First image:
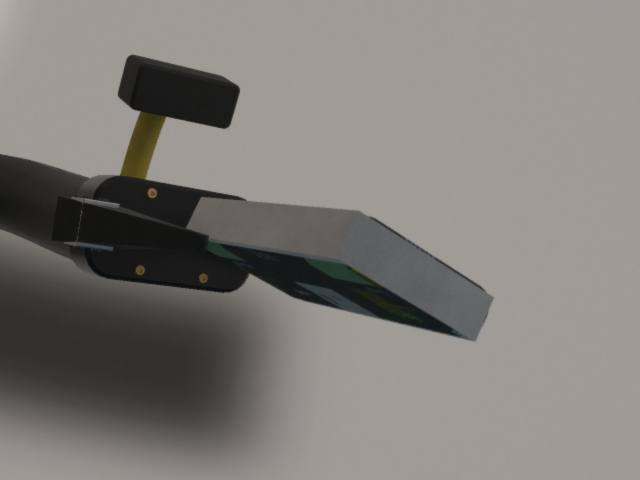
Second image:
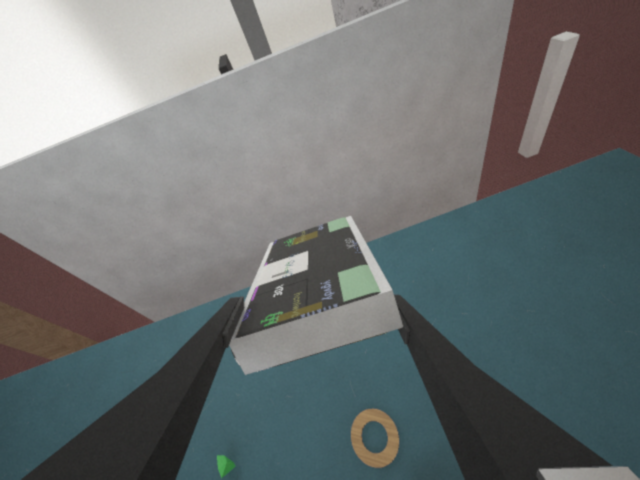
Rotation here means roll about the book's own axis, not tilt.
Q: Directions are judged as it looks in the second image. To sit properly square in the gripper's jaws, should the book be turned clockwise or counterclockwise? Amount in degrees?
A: clockwise, 18.8 degrees
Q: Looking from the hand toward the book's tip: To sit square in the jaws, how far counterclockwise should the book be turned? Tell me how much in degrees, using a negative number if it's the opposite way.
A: -18.8
